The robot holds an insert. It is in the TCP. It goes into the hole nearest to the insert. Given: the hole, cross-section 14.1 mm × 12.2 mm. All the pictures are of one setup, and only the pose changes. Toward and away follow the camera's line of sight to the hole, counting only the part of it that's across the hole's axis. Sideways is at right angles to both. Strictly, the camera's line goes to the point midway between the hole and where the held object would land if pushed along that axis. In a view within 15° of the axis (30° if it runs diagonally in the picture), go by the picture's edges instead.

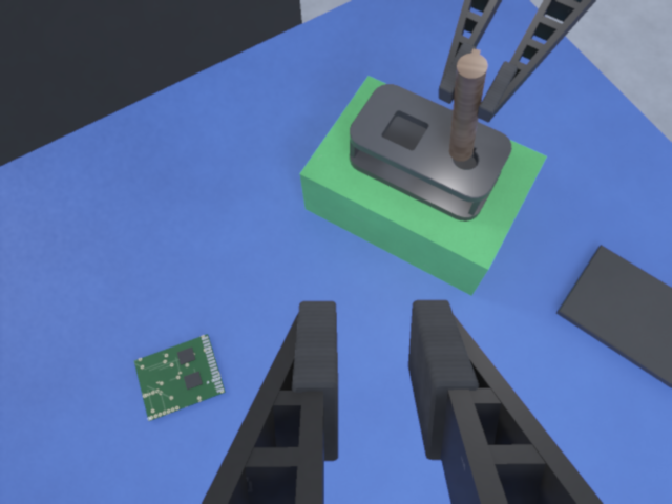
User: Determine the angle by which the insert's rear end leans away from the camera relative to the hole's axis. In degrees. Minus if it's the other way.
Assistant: -6
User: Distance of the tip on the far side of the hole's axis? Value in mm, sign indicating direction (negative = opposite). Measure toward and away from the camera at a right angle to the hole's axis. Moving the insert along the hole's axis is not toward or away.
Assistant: +3

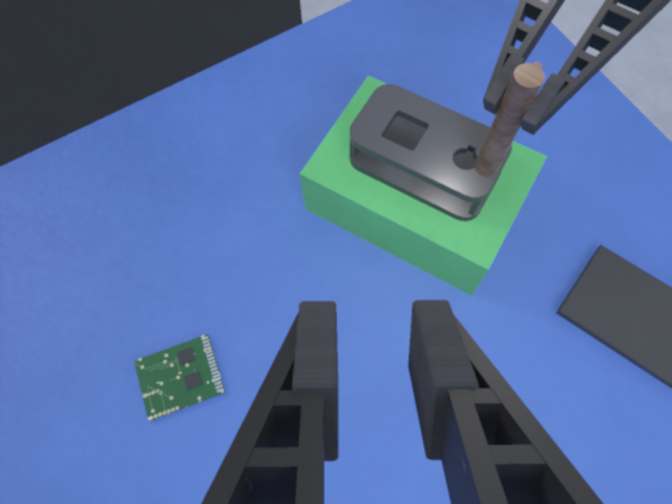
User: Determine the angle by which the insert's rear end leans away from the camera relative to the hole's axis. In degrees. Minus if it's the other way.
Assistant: 0
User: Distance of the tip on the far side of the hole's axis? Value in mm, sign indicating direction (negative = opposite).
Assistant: -2

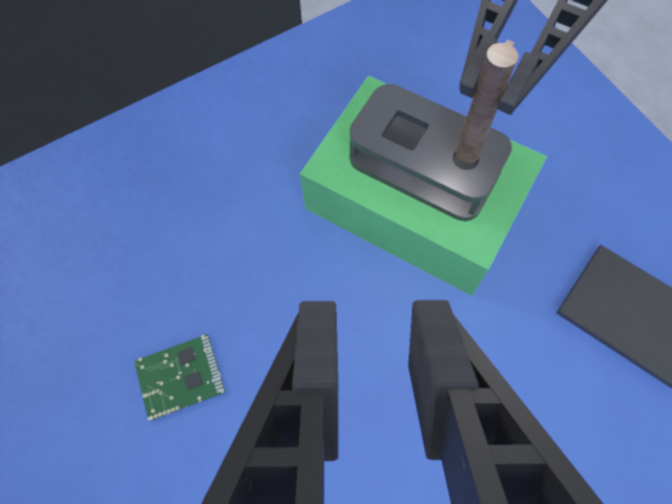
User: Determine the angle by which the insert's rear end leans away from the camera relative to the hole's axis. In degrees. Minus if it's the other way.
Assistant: 0
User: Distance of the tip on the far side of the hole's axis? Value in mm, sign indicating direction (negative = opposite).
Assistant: 0

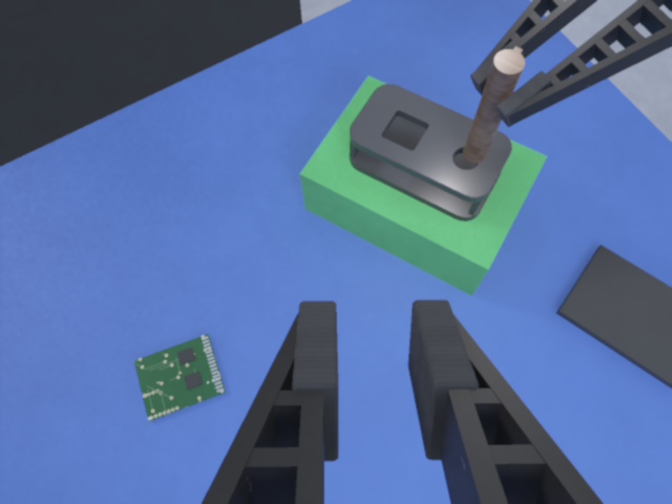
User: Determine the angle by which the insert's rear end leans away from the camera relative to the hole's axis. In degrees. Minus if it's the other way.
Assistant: -2
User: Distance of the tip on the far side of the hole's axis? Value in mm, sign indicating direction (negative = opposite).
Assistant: +2

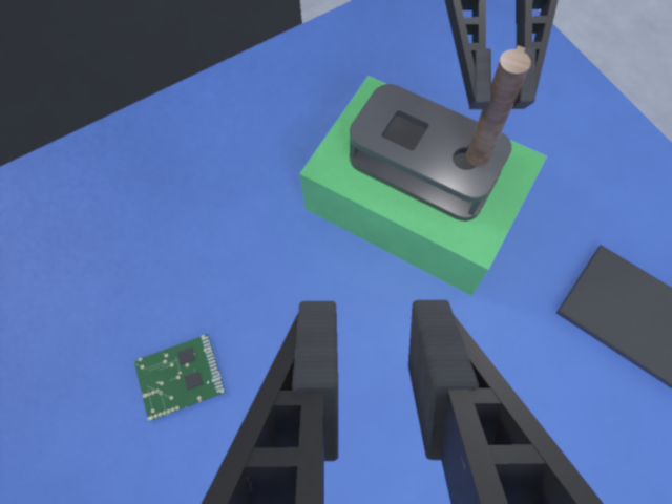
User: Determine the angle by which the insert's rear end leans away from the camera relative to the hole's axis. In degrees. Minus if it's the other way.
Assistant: 0

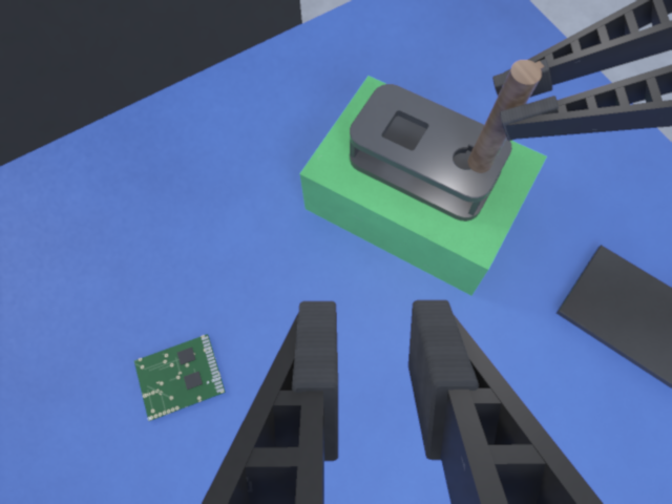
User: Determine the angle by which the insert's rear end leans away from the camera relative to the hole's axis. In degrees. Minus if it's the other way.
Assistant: 0
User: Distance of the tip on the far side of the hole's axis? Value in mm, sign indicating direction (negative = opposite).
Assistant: -1
